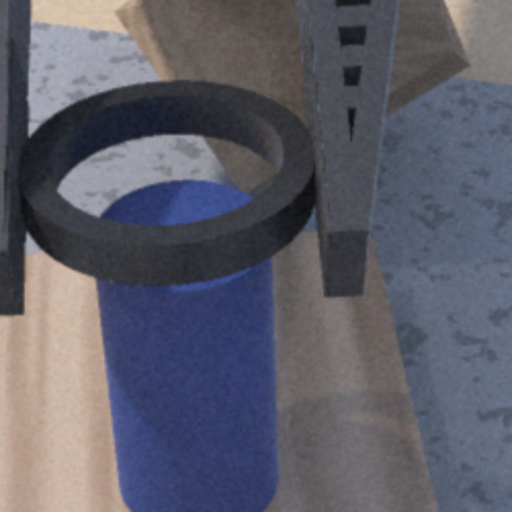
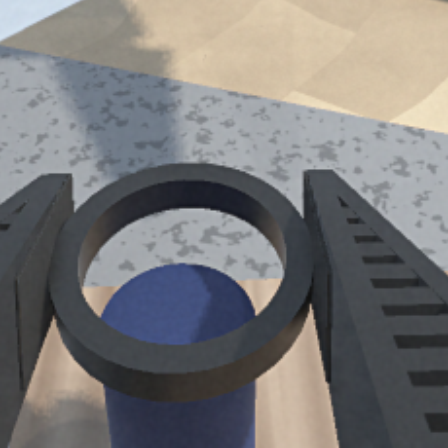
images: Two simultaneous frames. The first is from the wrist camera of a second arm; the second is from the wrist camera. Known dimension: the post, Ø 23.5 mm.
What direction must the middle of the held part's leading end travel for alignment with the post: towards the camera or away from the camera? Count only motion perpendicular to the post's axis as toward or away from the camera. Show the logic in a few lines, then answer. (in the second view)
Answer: The second view: lower end at (184, 282), post at (177, 324)
The first view: lower end at (168, 197), post at (181, 233)
Let g be the gap along the axis, d the offset away from the second view's camera, and s the offset to the right in the second view
s ≈ 1.3 mm
In the second view it looks 5.5 mm out along the axis: 0.64 g + 0.77 d - 0.01 s = 5.5
In the first view it looks 4.7 mm out along the axis: 0.78 g - 0.62 d - 0.04 s = 4.7
Solving: g = 7.1 mm, d = 1.3 mm
Answer: Towards
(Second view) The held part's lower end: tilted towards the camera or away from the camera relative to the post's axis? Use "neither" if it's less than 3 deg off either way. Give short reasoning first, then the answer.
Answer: If it were straight, the held part would be seen about 42° from end-on
It's seen about 40° from end-on
Its rear end leans 42 - 40 = 2° towards the camera, so its lower end points away from the camera
Answer: neither
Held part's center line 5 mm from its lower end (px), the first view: (166, 164)
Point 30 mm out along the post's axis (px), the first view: (167, 36)
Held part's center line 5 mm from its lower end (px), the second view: (183, 258)
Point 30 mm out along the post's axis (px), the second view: (169, 166)
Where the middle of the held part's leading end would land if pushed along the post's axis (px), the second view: (186, 315)
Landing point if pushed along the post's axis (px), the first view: (172, 240)
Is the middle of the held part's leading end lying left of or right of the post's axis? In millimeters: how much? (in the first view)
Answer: Left, 1.2 mm
